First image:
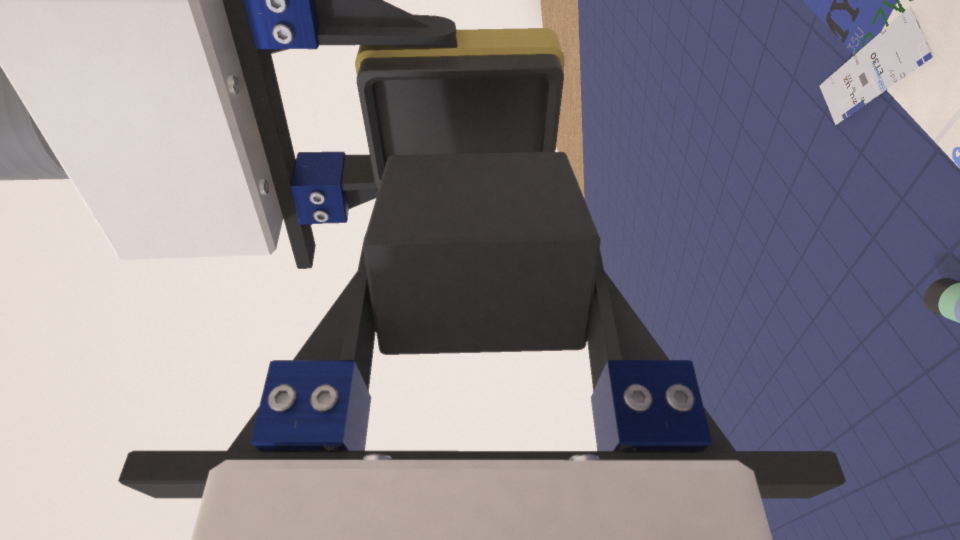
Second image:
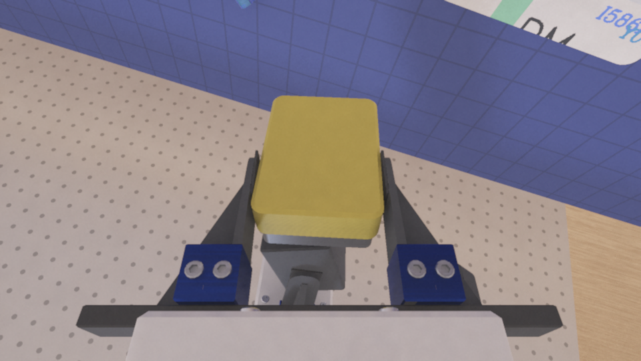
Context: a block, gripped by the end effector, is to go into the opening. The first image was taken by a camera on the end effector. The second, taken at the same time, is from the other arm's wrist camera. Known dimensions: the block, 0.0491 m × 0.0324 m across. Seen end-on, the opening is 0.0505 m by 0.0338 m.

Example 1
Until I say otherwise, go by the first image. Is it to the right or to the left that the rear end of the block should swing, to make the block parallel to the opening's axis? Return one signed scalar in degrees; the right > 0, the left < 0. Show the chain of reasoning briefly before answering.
Leading end at (478,204)
30 mm back along its center line: (480,263)
If it were straight, that would be at (481,281)
The difference has a component of 0.7 px to the left
At about 4.05 px/mm, that's 0.7 / 4.05 = 0.2 mm
Its rear end leans asin(0.2 / 30) = 0° that way
Final answer: 0
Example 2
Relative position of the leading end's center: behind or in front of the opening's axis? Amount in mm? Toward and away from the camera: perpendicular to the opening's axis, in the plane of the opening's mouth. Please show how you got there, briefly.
The first image: leading end at (478,204), opening at (462,134)
The second image: leading end at (299,204), opening at (320,185)
Let g be the gap along the axis, d the offset away from the first image's camera, and s the offset to the right in the first image
s ≈ 3.9 mm
In the first image it looks 19.8 mm out along the axis: 0.54 g + 0.84 d - 0.02 s = 19.8
In the second image it looks 9.0 mm out along the axis: 0.62 g - 0.04 d - 0.79 s = 9.0
Solving: g = 20.2 mm, d = 10.7 mm
Final answer: 10.7 mm behind
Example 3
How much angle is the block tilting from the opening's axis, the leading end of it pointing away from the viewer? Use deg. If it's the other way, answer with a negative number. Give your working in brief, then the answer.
If it were straight, the block would be seen about 40° from end-on
It's seen about 28° from end-on
Its rear end leans 40 - 28 = 12° toward the viewer, so its leading end points away from the viewer
Final answer: +12
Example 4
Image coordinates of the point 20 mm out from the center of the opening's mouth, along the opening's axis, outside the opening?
(463,174)
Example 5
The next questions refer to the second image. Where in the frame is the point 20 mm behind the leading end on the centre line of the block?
(308,226)
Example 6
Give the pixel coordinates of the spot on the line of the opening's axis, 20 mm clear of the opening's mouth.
(320,211)
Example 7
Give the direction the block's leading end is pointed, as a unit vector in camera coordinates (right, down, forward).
[-0.20, -0.64, -0.75]
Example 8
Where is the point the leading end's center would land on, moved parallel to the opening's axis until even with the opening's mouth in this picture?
(297,177)
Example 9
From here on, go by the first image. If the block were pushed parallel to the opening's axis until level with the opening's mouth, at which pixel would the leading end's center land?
(476,163)
